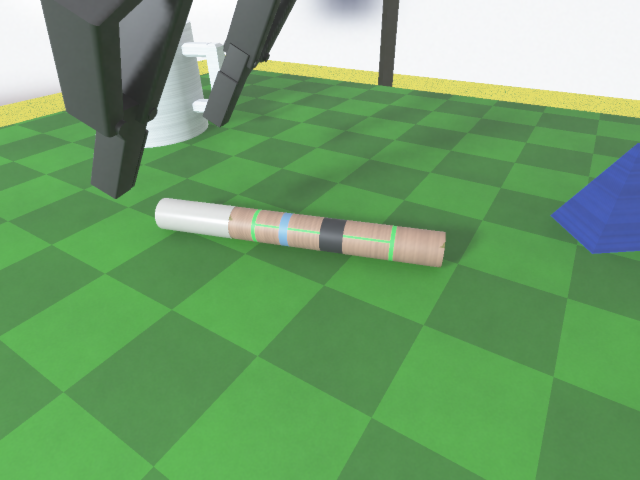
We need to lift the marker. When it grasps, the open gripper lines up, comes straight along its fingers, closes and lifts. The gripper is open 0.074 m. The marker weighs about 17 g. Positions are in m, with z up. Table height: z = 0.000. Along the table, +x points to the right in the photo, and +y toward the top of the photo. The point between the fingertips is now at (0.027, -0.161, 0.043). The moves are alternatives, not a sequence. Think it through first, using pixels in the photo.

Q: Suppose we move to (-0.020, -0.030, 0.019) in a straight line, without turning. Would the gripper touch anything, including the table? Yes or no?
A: Path of the gripper's tip: (173, 146) to (172, 115)
Height above the table: 0.043 m to 0.019 m
After 0.088 m, a finger hits the mug at (217, 57).
Answer: Yes

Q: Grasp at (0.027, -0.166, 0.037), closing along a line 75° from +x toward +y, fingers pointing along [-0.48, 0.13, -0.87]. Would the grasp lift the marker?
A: Open fingertips: (123, 197) and (211, 135)
Their height above the table: 0.037 m
Way in: clear.
Between the pads: nothing. They close 0.021 m short of it.
Answer: No

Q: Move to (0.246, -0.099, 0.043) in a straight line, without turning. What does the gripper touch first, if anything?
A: Path of the gripper's tip: (173, 146) to (568, 102)
Height above the table: 0.043 m to 0.043 m
Nothing is in the way.
Answer: Nothing
